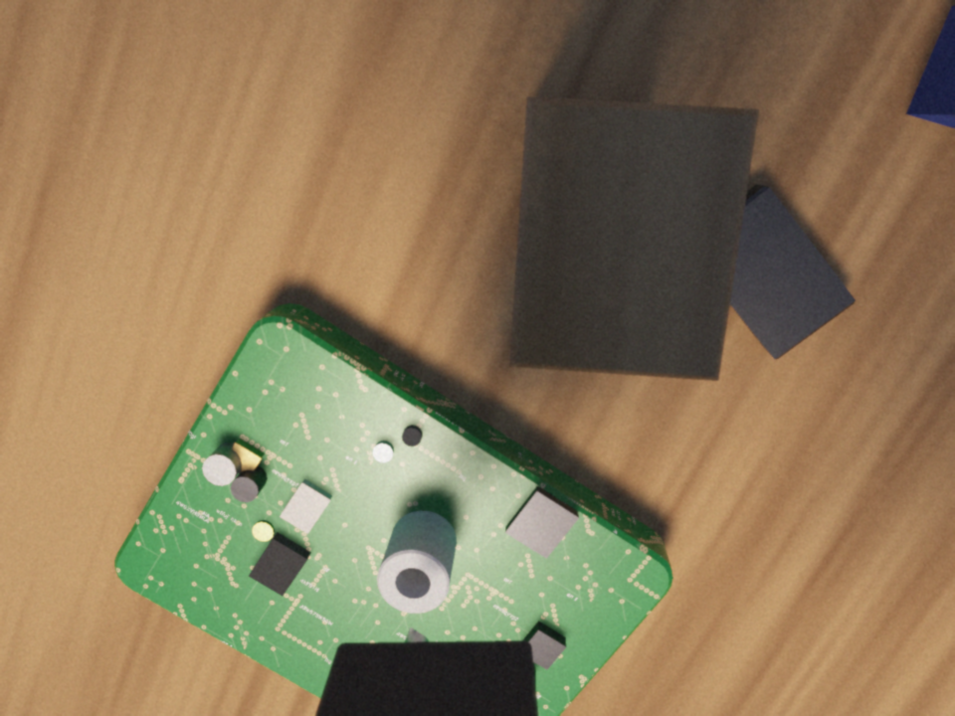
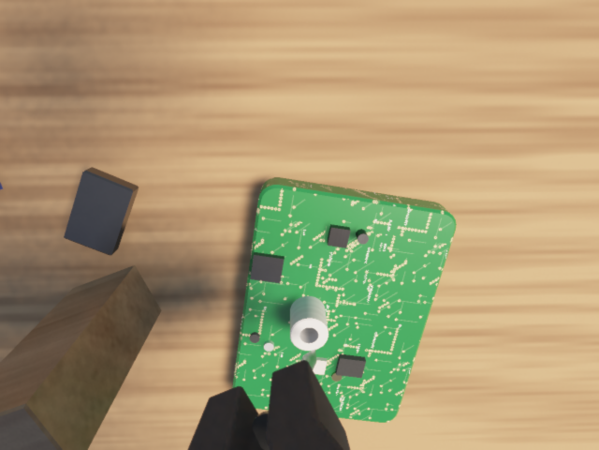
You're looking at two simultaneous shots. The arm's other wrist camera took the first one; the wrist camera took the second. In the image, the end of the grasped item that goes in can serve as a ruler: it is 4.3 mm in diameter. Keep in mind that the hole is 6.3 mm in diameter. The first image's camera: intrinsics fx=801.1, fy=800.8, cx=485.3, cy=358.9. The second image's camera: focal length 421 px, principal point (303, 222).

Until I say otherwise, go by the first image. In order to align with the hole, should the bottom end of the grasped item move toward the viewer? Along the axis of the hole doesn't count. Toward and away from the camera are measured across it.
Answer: yes

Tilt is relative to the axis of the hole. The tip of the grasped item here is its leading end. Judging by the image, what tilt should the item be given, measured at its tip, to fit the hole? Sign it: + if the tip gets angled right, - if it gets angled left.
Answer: 13°

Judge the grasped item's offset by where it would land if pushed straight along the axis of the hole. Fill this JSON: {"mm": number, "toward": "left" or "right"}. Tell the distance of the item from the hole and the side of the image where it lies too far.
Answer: {"mm": 1.6, "toward": "right"}

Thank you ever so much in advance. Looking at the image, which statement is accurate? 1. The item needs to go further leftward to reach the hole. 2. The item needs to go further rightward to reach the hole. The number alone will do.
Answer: 1

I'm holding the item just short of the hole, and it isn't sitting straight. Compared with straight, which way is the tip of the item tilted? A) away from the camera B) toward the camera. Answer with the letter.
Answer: A

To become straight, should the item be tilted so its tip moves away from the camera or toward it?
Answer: It should be tilted so its tip moves toward the camera.

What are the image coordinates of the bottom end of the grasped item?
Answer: (411, 629)

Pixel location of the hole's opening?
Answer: (412, 583)

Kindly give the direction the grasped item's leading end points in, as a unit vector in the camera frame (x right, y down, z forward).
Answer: [-0.22, -0.11, 0.97]

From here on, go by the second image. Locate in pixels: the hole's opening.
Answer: (309, 335)

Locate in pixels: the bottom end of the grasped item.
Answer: (314, 350)

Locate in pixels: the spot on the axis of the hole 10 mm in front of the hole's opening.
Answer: (310, 354)

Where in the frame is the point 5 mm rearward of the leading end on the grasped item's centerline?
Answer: (310, 357)

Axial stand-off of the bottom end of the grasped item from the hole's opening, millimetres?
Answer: 10.2 mm

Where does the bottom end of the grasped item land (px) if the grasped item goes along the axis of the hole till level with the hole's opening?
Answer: (313, 330)

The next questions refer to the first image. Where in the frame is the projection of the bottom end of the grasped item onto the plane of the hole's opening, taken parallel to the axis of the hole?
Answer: (419, 593)

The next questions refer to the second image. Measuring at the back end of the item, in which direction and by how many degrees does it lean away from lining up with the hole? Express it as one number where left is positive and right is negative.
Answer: +16°

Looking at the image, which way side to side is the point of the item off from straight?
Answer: Right
